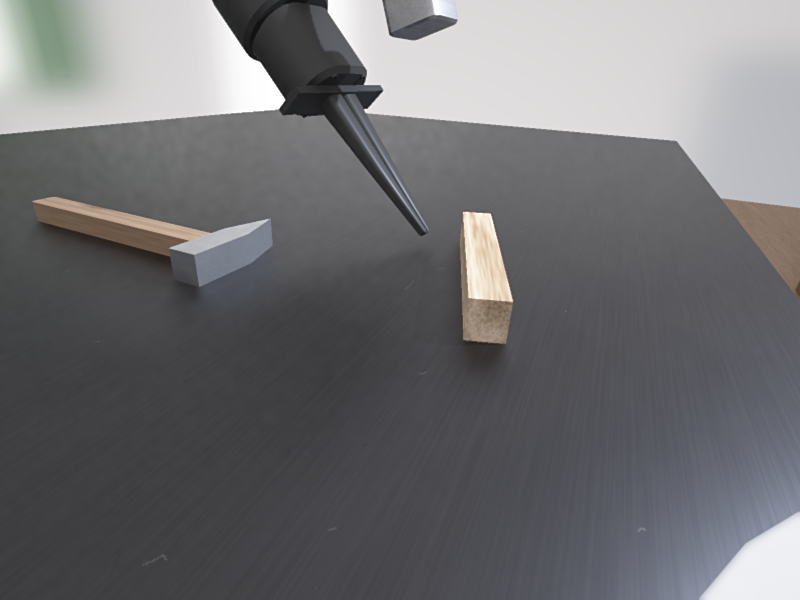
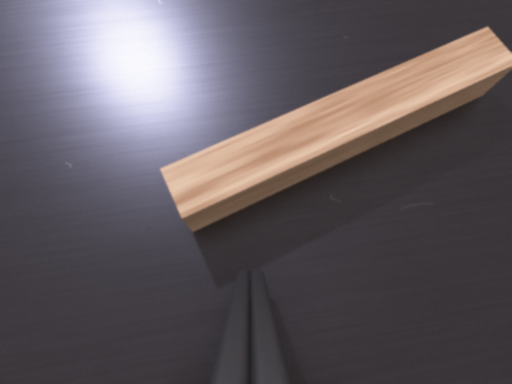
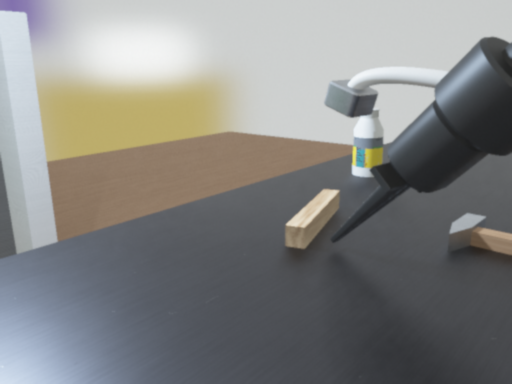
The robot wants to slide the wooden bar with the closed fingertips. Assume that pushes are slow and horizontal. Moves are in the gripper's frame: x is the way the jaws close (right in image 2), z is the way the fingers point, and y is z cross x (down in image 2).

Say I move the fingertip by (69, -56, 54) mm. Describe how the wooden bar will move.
It slides, and turns counterclockwise by about 10° (seen from above).
